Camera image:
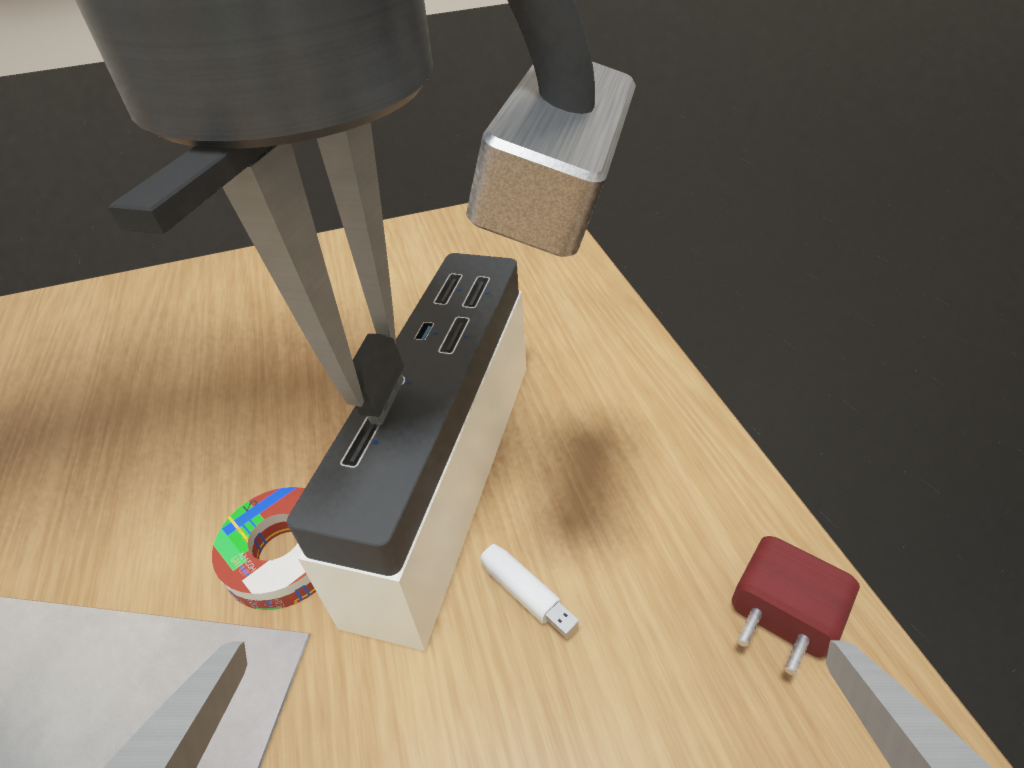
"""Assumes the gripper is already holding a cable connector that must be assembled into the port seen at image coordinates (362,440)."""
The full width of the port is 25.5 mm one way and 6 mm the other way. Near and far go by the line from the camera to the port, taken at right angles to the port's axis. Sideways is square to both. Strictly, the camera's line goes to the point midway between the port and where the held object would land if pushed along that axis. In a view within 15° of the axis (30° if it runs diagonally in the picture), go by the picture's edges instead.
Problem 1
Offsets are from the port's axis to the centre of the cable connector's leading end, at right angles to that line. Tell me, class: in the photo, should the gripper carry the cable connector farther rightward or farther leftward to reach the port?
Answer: It should carry it farther leftward.

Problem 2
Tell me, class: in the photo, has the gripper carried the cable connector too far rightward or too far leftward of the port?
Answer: It has carried it too far rightward.

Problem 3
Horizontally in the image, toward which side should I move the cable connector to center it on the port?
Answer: The left.

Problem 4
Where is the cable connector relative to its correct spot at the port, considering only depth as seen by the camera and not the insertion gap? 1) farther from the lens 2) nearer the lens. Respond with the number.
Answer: 1

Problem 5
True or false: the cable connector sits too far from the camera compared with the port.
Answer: True

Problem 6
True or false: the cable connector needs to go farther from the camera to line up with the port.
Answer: False

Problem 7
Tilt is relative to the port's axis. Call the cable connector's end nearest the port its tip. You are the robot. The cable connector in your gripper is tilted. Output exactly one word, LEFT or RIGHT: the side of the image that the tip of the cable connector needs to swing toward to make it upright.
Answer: LEFT

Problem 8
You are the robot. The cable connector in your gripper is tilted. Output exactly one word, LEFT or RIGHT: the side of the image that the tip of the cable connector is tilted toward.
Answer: RIGHT
